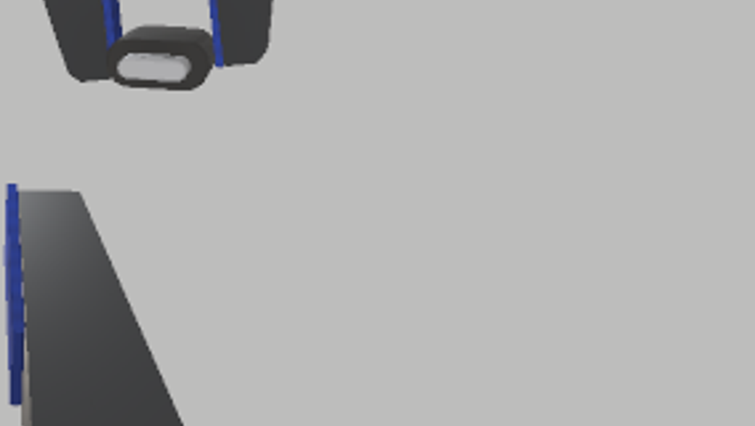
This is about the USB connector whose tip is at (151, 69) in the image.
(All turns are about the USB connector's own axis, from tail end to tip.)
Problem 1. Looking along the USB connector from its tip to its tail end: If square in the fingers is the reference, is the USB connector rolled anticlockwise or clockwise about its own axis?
clockwise
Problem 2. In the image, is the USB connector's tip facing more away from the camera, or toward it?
toward
